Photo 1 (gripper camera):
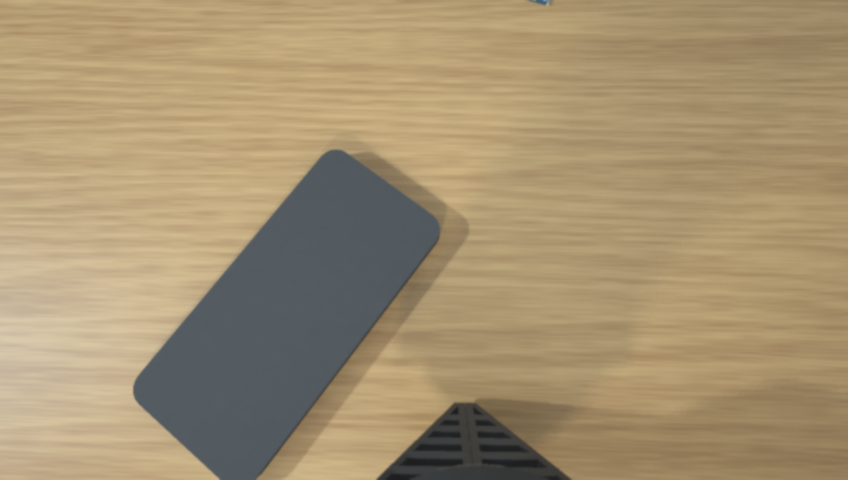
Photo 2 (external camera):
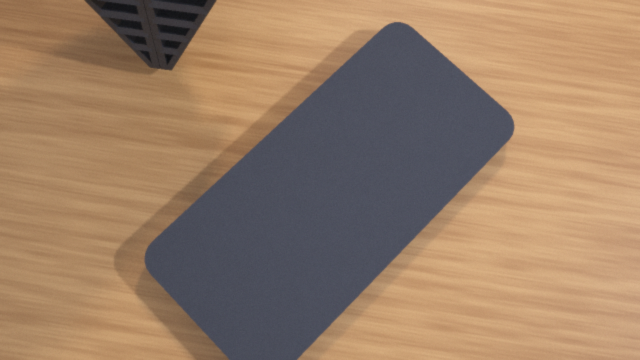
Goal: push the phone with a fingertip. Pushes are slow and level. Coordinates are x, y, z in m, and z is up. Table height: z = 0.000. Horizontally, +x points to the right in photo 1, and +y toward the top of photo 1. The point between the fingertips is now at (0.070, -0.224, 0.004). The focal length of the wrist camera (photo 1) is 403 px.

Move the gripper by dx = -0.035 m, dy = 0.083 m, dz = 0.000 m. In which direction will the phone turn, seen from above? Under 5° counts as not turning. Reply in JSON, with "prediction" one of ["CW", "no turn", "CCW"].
{"prediction": "CCW"}

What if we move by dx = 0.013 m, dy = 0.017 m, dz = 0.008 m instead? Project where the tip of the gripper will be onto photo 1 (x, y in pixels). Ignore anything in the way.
(499, 369)
